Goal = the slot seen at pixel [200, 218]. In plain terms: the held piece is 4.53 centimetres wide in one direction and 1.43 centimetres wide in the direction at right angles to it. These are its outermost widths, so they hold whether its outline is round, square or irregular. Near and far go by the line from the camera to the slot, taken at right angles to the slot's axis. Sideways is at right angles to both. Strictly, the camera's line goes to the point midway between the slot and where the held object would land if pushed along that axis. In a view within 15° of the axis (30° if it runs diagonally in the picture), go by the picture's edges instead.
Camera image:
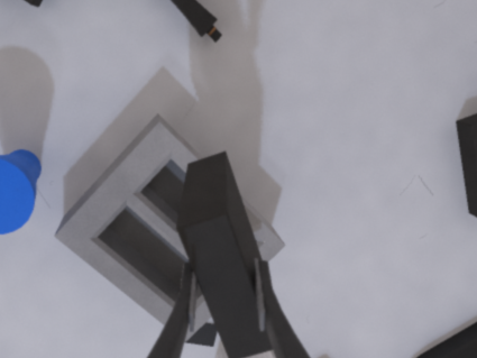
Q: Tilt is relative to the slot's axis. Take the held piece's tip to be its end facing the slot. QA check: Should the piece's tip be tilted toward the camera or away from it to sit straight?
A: The tip should be tilted 2° away from the camera.
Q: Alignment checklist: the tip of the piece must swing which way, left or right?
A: left
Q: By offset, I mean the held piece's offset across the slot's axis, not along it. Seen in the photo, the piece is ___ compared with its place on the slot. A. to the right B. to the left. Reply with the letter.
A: A
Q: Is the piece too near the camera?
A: Yes
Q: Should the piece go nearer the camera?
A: No
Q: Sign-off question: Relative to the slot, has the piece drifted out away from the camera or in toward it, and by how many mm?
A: In toward the camera, 2.0 mm
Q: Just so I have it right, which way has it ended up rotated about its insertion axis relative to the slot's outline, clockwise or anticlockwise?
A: Clockwise
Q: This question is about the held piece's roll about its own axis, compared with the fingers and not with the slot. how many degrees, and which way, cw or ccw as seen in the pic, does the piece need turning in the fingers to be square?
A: 18° cw
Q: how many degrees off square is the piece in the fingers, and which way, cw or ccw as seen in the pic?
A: 18° ccw
